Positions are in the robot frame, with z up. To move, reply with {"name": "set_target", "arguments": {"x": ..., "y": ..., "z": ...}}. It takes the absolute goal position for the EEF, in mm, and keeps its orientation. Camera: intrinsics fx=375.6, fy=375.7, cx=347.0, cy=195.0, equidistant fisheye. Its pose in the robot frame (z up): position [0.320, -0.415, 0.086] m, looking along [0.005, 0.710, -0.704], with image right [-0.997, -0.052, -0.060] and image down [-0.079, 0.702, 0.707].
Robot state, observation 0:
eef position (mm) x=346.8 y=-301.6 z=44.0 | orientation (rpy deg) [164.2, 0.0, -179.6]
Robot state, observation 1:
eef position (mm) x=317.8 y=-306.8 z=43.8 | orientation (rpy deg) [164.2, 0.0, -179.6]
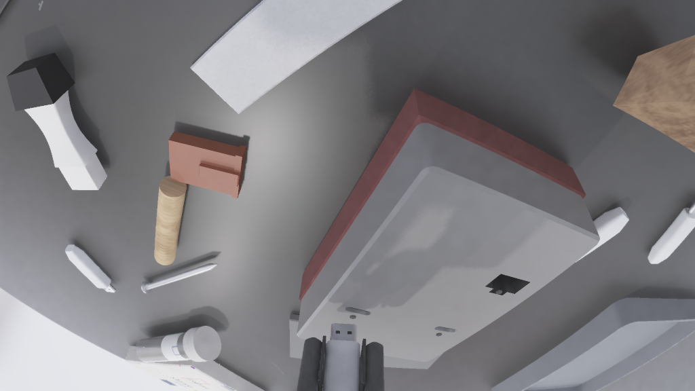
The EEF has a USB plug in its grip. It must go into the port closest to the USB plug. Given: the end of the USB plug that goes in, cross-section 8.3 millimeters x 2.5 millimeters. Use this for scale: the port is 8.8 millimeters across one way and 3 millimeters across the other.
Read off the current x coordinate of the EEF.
317.8

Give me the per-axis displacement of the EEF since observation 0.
x=-29.0 y=-5.2 z=-0.2

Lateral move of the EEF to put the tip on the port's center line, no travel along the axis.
{"name": "set_target", "arguments": {"x": 313.7, "y": -310.1, "z": 43.8}}

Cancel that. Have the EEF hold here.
{"name": "set_target", "arguments": {"x": 317.8, "y": -306.8, "z": 43.8}}
